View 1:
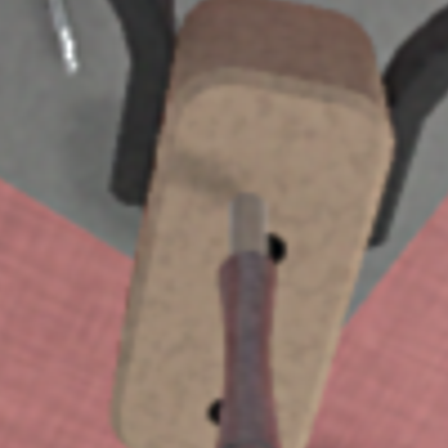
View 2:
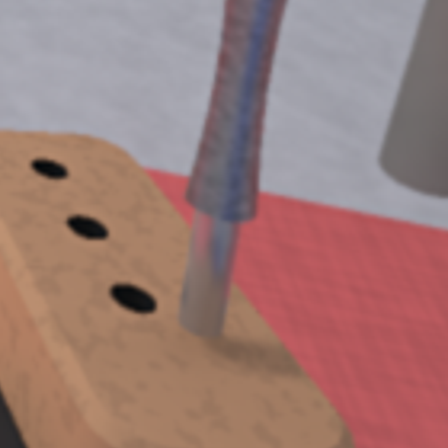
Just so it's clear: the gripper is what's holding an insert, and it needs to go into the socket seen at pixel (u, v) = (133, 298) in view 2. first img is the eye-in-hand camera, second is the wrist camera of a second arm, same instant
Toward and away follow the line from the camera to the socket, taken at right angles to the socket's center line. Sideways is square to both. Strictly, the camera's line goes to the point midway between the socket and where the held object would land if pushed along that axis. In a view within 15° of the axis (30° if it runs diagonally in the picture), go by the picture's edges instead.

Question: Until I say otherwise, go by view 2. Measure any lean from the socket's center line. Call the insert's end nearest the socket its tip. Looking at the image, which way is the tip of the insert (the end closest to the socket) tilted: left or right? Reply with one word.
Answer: right
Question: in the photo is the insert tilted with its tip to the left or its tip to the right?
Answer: right
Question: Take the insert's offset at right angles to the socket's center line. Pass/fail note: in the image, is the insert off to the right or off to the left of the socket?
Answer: Off to the right
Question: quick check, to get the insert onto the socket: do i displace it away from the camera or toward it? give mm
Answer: away from the camera, 2.7 mm
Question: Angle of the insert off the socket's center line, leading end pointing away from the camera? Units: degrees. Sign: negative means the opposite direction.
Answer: -4
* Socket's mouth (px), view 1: (266, 250)
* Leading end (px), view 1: (247, 206)
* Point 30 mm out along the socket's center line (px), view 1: (269, 419)
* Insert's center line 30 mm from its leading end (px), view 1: (248, 400)
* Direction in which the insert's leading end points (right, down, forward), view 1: [0.00, -0.60, 0.80]
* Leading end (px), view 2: (199, 325)
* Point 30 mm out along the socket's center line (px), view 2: (203, 15)
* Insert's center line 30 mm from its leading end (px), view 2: (253, 13)
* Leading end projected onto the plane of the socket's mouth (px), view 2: (195, 341)
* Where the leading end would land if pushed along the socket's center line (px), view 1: (247, 198)
